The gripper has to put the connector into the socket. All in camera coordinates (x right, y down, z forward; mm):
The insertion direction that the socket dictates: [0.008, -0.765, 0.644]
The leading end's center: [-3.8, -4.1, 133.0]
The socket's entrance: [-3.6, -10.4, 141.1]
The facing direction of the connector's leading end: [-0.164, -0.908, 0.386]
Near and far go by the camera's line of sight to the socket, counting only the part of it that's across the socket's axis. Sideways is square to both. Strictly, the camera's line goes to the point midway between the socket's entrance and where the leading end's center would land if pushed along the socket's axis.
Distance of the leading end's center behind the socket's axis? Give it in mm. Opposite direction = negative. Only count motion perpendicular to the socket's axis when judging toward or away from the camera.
-2.2
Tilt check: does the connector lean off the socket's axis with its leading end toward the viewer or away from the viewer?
Toward
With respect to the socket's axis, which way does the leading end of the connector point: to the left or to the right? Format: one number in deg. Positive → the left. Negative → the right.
11
